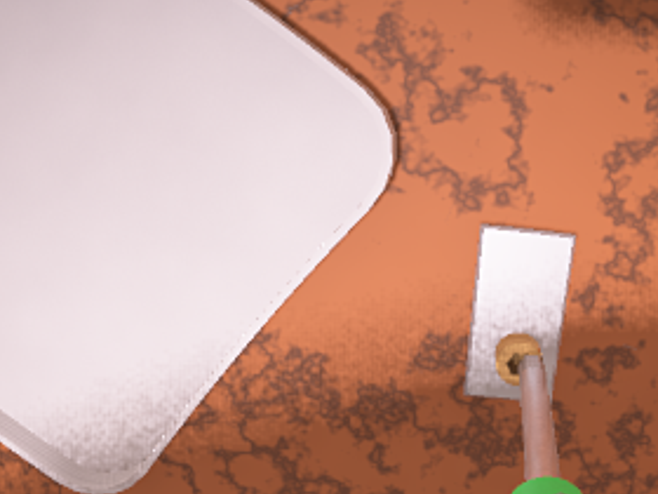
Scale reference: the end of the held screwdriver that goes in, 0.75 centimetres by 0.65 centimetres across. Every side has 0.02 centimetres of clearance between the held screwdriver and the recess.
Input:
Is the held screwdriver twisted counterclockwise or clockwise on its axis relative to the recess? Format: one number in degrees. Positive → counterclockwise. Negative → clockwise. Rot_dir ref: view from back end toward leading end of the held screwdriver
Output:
9
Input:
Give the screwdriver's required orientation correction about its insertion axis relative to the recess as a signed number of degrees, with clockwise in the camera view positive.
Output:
9°
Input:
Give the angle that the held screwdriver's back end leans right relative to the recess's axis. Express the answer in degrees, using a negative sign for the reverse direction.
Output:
-2
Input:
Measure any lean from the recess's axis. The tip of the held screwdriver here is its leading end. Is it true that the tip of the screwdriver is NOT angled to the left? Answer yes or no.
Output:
yes
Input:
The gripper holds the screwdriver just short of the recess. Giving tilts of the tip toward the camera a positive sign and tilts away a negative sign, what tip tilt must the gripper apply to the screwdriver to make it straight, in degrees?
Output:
-2°
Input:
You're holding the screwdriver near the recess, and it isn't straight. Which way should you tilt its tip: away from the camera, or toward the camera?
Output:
away
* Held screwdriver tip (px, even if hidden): [531, 365]
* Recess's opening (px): [519, 364]
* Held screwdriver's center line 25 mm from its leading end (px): [535, 402]
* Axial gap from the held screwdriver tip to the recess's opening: 0.3 mm
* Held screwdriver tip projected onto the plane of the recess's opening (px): [531, 365]
